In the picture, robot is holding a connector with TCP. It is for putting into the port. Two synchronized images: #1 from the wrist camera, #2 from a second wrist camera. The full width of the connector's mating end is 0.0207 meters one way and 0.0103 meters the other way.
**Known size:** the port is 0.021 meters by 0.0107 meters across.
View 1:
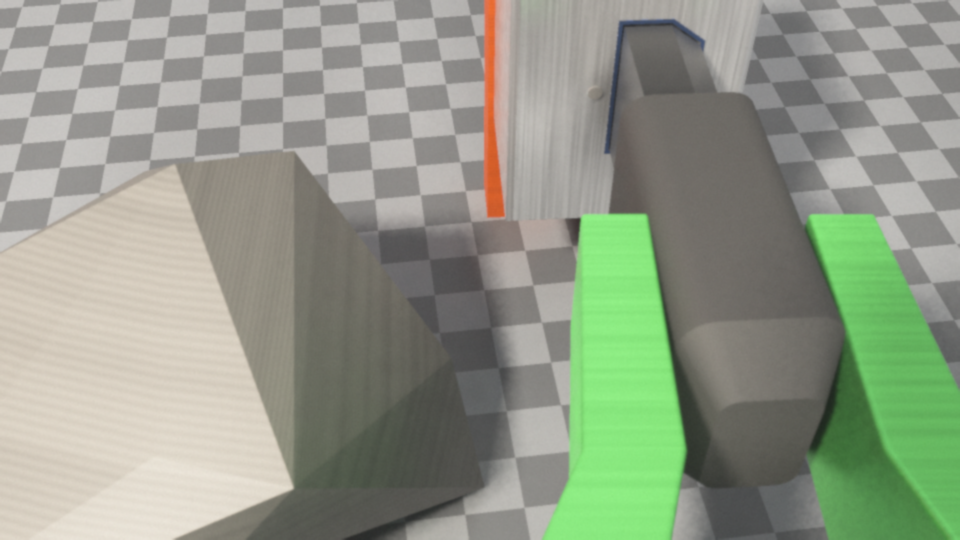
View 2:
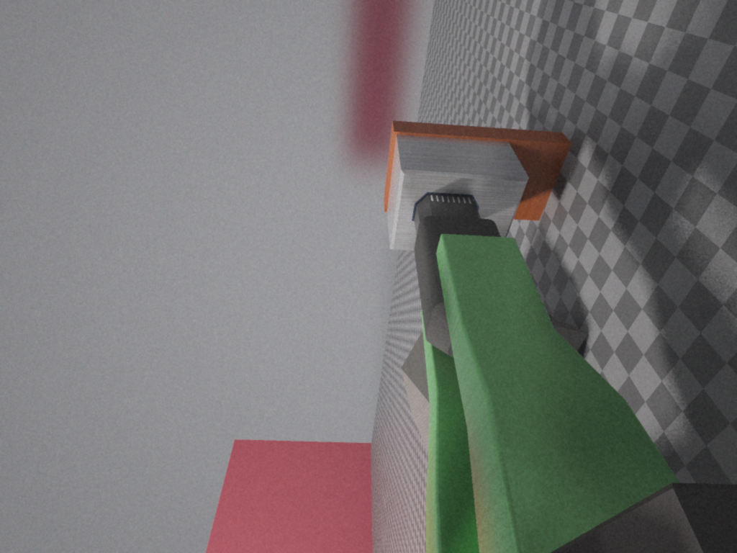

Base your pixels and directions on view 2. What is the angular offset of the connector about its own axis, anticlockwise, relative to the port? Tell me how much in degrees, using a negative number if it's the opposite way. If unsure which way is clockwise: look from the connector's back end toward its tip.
0
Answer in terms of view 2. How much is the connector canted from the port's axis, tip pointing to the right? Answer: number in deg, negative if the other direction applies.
0
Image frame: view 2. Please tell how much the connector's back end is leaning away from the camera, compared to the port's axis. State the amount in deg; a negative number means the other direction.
0
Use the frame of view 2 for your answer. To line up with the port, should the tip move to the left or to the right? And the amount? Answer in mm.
0 mm
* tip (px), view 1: (654, 90)
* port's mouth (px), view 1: (653, 89)
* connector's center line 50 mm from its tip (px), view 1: (740, 380)
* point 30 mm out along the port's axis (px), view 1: (699, 243)
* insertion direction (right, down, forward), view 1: [-0.06, -0.72, 0.69]
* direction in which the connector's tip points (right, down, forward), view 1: [-0.06, -0.72, 0.69]
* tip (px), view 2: (446, 208)
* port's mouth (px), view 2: (446, 208)
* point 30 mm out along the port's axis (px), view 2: (461, 266)
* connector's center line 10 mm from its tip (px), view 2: (450, 226)
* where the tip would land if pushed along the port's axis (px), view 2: (446, 208)
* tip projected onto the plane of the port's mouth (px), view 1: (653, 89)
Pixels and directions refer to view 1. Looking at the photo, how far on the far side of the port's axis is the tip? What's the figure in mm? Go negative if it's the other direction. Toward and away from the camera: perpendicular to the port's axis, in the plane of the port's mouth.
0
